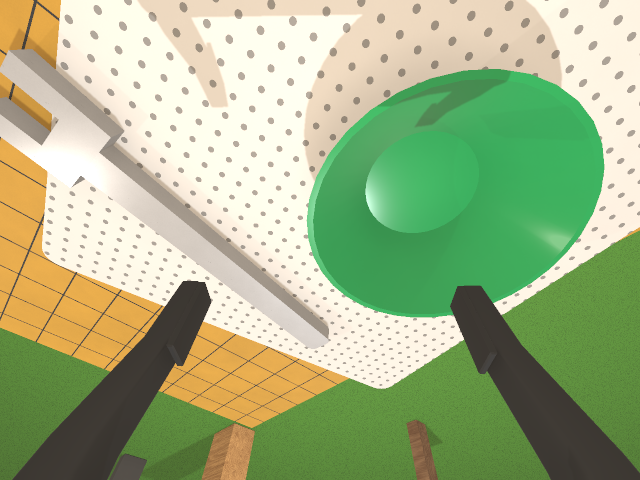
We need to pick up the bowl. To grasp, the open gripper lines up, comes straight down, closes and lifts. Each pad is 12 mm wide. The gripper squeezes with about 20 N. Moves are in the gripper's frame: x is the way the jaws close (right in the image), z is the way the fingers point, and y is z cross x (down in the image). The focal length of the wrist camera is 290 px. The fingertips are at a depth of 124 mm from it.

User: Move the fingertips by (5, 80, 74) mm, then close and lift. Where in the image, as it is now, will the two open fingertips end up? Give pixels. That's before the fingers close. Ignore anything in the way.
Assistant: (269, 295) and (401, 298)

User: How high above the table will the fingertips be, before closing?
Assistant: 28 mm

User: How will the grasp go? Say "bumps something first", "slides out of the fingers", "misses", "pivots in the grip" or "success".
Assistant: misses

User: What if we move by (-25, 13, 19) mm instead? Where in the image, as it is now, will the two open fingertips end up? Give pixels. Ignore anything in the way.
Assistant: (180, 282) and (383, 285)

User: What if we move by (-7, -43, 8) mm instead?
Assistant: (171, 194) and (456, 195)

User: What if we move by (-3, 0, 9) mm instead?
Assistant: (208, 276) and (438, 280)

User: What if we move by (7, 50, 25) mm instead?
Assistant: (253, 321) and (429, 324)
